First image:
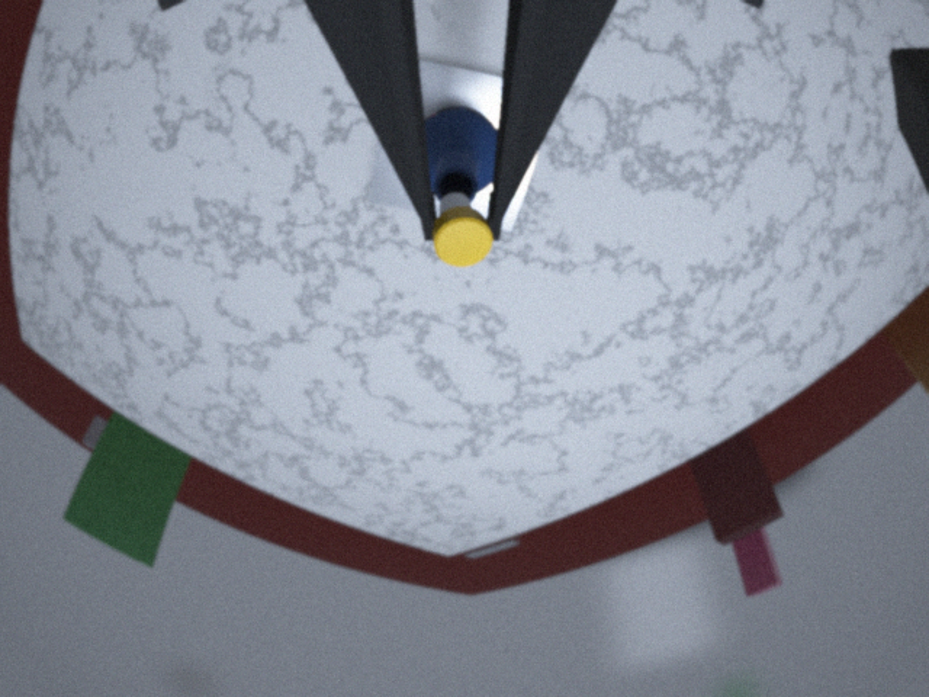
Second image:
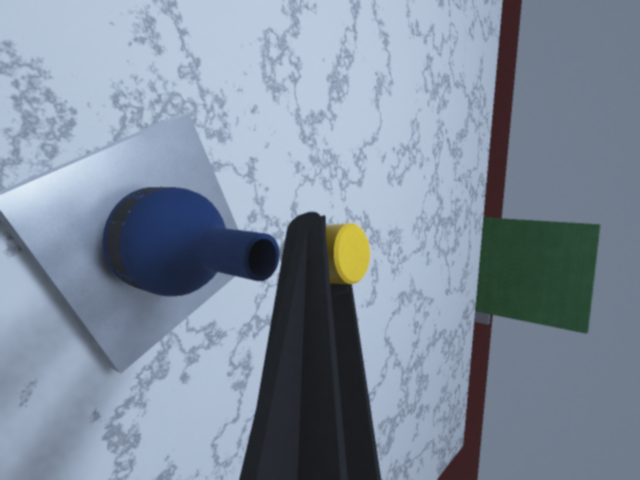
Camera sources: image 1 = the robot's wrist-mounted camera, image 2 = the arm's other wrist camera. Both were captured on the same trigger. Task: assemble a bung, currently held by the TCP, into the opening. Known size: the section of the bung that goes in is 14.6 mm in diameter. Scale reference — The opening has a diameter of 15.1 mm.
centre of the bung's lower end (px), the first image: [455, 207]
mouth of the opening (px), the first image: [456, 188]
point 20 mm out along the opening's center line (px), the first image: [455, 205]
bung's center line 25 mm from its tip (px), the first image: [462, 238]
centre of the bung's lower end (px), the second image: [292, 254]
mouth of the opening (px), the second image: [262, 257]
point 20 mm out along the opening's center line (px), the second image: [301, 264]
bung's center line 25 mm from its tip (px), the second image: [345, 253]
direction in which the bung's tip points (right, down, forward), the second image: [-0.77, 0.04, 0.64]
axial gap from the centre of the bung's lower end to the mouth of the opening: 13 mm
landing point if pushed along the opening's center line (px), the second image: [268, 250]
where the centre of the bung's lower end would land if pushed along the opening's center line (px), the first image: [455, 196]
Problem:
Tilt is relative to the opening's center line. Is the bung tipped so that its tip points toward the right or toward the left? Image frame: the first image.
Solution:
Its tip points toward the left.
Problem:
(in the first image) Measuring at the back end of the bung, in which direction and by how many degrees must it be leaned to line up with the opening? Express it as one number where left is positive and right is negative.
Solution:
+6.9°
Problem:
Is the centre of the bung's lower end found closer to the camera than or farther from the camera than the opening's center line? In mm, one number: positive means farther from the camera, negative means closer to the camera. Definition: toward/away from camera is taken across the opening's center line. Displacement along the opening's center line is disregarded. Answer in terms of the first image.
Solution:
+4
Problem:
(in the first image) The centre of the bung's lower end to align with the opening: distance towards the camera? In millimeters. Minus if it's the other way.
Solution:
+4
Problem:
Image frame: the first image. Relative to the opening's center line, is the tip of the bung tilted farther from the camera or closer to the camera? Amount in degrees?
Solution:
closer, 4.1°
